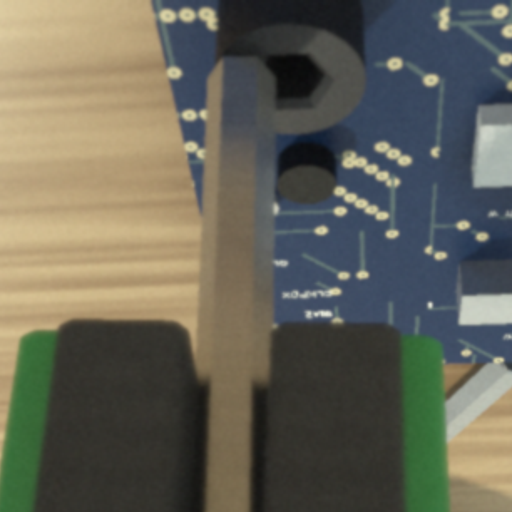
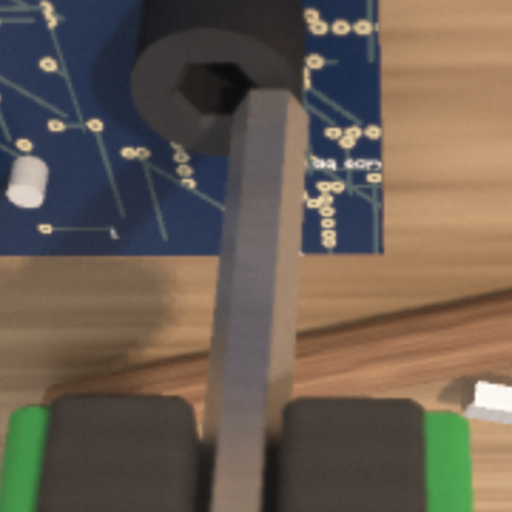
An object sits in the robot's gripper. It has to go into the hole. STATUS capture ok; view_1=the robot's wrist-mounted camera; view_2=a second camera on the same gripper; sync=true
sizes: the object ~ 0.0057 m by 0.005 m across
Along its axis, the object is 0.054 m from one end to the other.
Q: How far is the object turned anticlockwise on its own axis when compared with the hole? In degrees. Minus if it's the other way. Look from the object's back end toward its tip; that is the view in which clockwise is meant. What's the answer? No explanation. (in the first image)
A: -3
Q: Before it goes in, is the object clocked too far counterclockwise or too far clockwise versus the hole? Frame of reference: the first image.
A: clockwise
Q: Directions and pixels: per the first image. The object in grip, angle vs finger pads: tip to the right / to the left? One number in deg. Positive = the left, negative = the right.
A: 1
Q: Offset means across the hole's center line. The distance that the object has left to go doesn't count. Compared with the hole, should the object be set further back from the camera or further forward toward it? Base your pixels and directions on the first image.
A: Further back
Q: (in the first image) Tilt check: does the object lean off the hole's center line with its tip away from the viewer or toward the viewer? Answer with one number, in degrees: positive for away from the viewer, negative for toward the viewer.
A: -2
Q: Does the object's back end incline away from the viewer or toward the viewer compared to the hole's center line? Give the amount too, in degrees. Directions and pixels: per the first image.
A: away, 2°
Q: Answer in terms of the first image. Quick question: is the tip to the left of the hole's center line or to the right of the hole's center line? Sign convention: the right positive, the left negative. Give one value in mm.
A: -4
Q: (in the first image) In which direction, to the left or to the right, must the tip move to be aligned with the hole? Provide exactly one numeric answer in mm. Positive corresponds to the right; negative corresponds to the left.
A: 4
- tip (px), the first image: [241, 74]
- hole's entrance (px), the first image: [290, 82]
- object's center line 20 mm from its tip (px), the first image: [236, 274]
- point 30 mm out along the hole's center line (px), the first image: [289, 388]
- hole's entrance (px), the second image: [217, 96]
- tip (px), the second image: [271, 111]
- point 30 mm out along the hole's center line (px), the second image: [181, 440]
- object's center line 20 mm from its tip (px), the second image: [254, 321]
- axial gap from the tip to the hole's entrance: 0 mm
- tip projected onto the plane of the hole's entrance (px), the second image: [271, 109]
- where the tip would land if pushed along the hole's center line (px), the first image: [241, 72]
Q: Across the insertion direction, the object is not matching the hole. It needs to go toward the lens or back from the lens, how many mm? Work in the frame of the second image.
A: Toward the lens, 1 mm.
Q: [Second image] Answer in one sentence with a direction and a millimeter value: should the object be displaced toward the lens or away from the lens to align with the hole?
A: It should be displaced 1 mm toward the lens.
